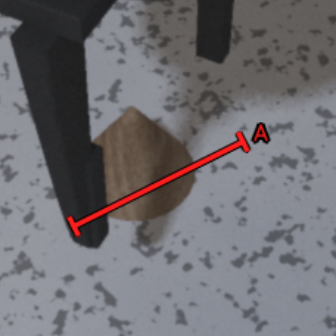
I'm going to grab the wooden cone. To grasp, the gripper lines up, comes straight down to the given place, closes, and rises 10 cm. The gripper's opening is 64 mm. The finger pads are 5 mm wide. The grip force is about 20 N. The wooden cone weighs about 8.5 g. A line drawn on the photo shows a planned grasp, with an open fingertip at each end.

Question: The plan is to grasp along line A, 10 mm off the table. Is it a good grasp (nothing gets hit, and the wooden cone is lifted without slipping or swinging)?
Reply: No
